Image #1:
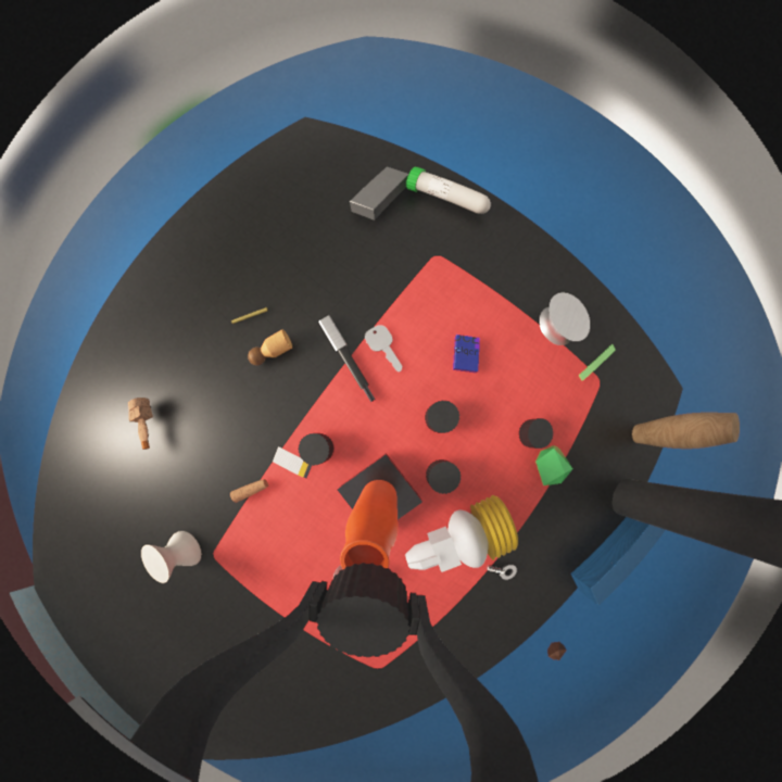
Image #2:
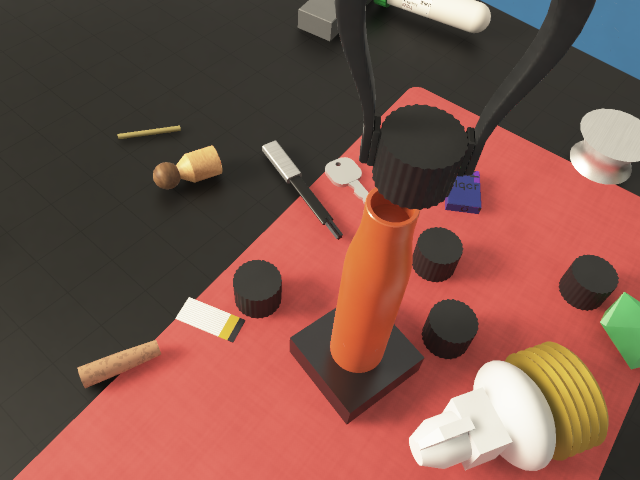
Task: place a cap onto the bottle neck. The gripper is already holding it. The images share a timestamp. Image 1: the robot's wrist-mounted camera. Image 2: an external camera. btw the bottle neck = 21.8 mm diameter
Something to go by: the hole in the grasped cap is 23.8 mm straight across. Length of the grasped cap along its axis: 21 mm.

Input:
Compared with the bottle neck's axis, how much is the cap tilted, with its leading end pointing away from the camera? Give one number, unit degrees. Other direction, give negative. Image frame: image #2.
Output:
2.2
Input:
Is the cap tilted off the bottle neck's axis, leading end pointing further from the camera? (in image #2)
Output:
yes
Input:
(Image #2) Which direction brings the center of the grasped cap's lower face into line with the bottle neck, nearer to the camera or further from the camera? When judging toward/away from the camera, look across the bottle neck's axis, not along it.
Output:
further
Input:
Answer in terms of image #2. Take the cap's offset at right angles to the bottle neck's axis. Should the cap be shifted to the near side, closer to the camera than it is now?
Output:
No
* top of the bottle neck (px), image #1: (364, 562)
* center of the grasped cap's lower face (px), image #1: (368, 594)
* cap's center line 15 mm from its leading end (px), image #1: (364, 617)
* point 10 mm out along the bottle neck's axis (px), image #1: (361, 572)
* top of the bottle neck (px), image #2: (393, 204)
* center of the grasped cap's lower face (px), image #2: (412, 177)
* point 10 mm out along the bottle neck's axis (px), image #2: (397, 187)
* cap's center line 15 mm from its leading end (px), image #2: (420, 148)
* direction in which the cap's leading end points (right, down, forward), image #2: [-0.06, 0.55, 0.83]
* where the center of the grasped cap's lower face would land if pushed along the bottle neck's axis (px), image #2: (402, 212)
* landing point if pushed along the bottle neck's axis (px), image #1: (372, 569)
